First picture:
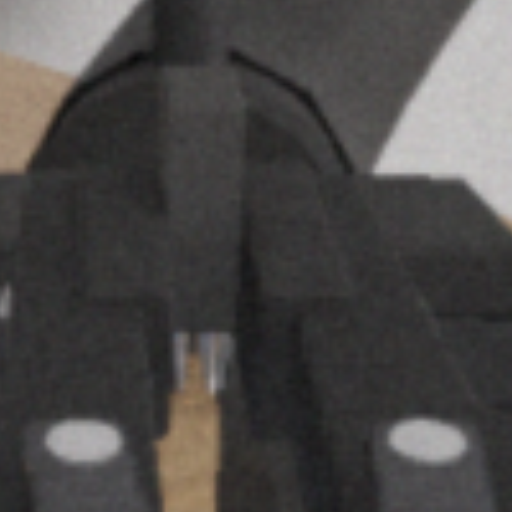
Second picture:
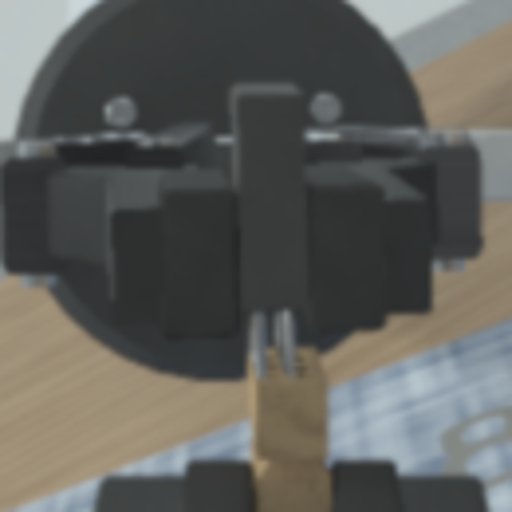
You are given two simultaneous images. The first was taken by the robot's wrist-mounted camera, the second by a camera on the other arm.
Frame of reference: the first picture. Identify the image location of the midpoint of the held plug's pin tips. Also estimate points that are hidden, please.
(190, 369)

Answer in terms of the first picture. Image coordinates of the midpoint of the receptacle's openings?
(174, 384)

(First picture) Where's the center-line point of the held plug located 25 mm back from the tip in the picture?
(201, 97)

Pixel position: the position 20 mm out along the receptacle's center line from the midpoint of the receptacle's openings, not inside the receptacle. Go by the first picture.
(181, 169)

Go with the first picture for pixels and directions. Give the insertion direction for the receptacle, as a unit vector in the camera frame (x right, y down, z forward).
[0.01, 0.91, 0.42]

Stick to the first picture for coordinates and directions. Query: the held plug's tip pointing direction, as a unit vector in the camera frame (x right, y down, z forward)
[0.01, 0.91, 0.42]

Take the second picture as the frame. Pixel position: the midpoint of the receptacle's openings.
(286, 364)

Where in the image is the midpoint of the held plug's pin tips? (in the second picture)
(271, 364)

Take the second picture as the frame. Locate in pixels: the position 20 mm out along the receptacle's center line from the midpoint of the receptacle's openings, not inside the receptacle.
(282, 156)

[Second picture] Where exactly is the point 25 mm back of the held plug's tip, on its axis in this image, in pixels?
(266, 99)

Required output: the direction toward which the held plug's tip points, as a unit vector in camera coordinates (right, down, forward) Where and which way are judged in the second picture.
[0.02, 1.00, 0.04]

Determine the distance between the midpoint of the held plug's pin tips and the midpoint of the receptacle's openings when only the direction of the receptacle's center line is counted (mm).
0.5 mm

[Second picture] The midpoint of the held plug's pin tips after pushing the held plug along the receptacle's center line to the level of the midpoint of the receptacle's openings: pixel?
(271, 370)

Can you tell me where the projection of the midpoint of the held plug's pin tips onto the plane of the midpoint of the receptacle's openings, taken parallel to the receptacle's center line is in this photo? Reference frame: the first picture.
(190, 374)

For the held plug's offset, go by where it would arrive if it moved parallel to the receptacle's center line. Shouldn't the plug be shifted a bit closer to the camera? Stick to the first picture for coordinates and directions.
Yes

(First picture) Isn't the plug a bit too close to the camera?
No

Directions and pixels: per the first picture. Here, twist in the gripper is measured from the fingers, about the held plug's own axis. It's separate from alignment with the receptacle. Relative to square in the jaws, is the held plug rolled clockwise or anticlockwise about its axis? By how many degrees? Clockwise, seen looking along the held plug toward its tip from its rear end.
0.0 deg

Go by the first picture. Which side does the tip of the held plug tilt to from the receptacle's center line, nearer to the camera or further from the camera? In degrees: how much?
0.0 deg

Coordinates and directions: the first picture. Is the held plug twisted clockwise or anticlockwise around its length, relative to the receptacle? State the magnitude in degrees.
0.0 deg

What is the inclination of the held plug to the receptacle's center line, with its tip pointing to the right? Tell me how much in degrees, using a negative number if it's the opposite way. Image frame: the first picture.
0.0

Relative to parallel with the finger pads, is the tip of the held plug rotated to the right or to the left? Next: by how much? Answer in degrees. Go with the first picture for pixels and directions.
0.0 deg
